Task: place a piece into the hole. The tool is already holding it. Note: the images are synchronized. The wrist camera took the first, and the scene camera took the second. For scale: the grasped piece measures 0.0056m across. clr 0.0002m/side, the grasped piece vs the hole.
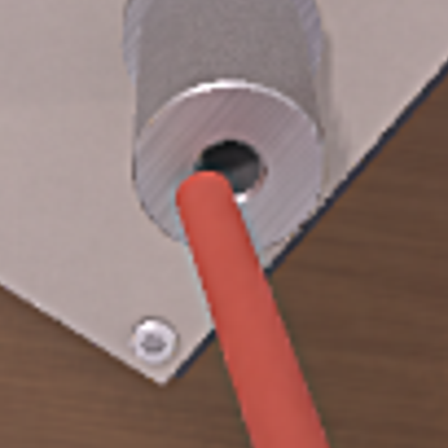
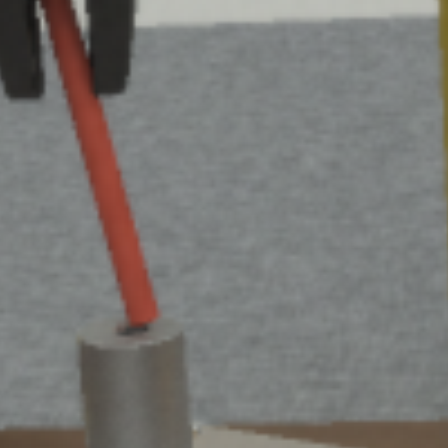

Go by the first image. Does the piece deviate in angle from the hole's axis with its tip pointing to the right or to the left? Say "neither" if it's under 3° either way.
Left
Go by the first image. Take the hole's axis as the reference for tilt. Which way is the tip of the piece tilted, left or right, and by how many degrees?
Left, 11 degrees
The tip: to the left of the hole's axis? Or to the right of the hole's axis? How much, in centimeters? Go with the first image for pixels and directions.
Left, 0.3 cm
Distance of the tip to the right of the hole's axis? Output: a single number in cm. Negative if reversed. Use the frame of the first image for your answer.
-0.3
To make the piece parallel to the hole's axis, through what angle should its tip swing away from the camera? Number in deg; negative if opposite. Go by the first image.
5
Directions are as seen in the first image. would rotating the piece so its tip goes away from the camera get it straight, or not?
yes
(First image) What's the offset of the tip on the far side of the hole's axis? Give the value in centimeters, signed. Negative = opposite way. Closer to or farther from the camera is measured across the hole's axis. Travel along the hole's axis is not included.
0.2
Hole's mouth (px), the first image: (229, 171)
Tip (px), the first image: (203, 194)
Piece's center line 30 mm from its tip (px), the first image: (278, 410)
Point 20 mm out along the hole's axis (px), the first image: (237, 290)
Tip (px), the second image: (144, 321)
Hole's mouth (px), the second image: (130, 329)
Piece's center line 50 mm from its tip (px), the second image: (69, 47)
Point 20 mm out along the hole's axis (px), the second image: (121, 219)
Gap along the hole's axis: 0.1 cm
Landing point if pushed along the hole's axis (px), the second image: (145, 324)
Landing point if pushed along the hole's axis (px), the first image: (202, 190)
